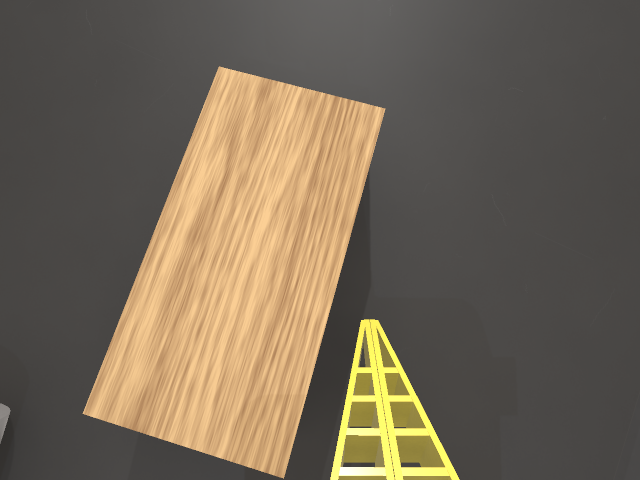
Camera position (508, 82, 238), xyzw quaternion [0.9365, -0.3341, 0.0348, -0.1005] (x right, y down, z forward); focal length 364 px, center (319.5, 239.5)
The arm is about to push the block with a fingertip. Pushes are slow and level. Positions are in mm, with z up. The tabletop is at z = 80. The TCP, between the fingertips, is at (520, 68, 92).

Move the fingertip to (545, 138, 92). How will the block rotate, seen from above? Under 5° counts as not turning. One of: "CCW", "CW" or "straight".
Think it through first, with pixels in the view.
The push goes from (368, 327) to (304, 160).
In the view, it goes mostly up.
The center of mass is at (258, 258). Projected to the push's height, it's at (262, 262).
The push's line passes right of the center of mass.
Pushing up, right of the center of mass, turns it counterclockwise.
Answer: CCW
